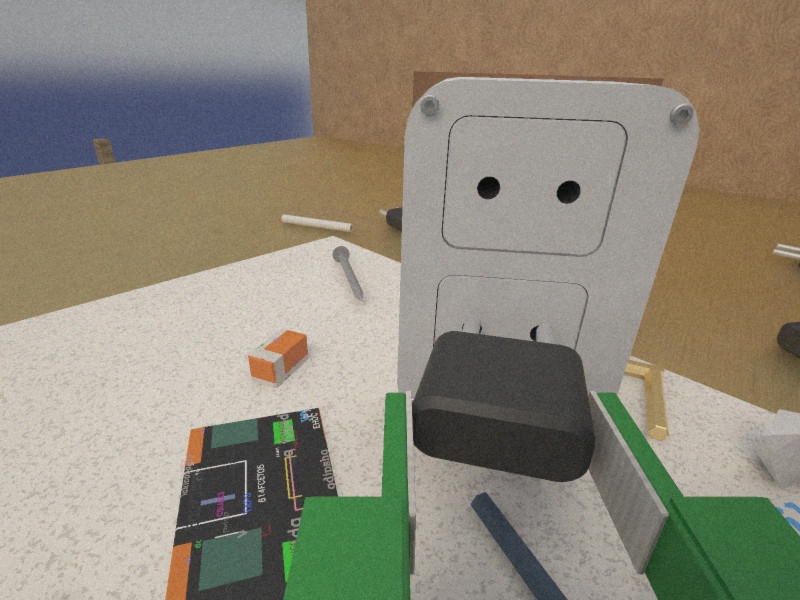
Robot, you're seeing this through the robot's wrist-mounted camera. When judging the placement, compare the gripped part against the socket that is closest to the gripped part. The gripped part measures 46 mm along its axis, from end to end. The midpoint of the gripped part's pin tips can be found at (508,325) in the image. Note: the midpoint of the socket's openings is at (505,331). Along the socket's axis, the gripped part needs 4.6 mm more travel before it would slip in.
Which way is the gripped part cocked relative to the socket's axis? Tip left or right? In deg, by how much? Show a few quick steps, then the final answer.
Tip at (508,325)
30 mm back along its center line: (501,392)
If it were straight, that would be at (522,396)
The difference has a component of 19.9 px left
At about 4.81 px/mm, that's 19.9 / 4.81 = 4.1 mm
Its rear end leans asin(4.1 / 30) = 8° that way, so its tip points right
Final answer: 8° right
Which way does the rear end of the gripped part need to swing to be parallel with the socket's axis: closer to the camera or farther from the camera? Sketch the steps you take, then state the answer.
Tip at (508,325)
30 mm back along its center line: (501,392)
If it were straight, that would be at (522,396)
The difference has a component of 5.2 px closer to the camera
At about 3.77 px/mm, that's 5.2 / 3.77 = 1.4 mm
Its rear end leans asin(1.4 / 30) = 3° that way, so its tip points farther from the camera
Final answer: Farther
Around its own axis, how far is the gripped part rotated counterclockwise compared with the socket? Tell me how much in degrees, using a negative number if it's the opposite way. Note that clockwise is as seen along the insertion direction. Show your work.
Across its tip, its midline runs from (465,320) to (553,331)
Matched to the socket, that would run from (465,319) to (553,332)
So it's rolled about 1° counterclockwise
Final answer: +1
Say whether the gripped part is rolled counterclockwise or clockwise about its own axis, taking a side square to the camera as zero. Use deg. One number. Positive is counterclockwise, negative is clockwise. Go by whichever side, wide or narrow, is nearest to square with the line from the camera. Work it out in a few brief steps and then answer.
Across its tip, its midline runs from (465,320) to (553,331)
Square to the camera, that would run from (465,321) to (553,330)
So it's rolled about 1° clockwise
Final answer: -1
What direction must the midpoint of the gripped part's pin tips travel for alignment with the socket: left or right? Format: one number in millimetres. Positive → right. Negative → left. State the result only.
-1.0
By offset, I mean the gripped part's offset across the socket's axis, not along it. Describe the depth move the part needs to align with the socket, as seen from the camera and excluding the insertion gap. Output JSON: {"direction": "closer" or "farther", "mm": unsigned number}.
{"direction": "farther", "mm": 4.3}
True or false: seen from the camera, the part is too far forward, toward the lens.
True
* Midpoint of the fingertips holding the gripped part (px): (496,418)
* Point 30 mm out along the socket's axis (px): (518,398)
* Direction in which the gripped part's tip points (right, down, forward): [0.26, -0.45, 0.86]
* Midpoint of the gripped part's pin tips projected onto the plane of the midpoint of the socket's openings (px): (506,317)
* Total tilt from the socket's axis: 8°
